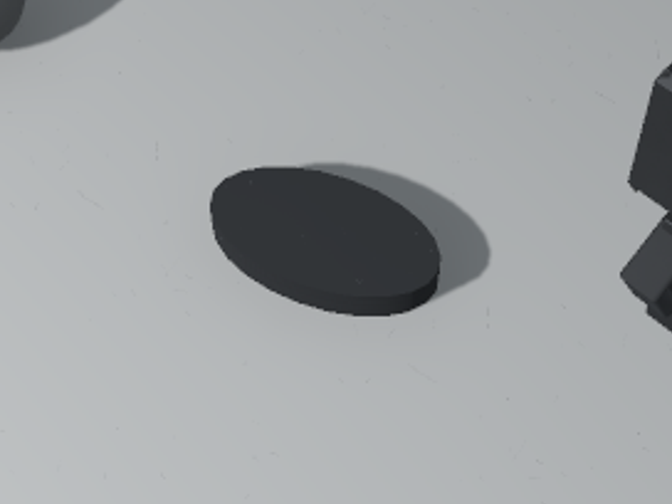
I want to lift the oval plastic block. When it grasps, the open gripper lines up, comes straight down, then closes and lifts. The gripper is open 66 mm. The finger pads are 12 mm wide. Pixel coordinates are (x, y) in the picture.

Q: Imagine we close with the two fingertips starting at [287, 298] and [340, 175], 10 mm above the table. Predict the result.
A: It's held firmly, and lifts cleanly.
